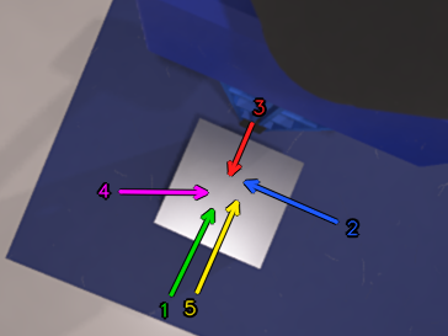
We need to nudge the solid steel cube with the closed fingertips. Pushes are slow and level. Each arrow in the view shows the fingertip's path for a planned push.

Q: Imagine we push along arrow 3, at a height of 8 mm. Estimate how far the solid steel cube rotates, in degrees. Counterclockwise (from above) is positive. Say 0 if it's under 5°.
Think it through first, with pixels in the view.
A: The push goes from (252, 123) to (230, 173).
In the view, it goes mostly down.
The center of mass is at (224, 193).
The push's line passes through the center of mass.
Pushing down, through the center of mass, slides it with almost no turn.
Answer: 0
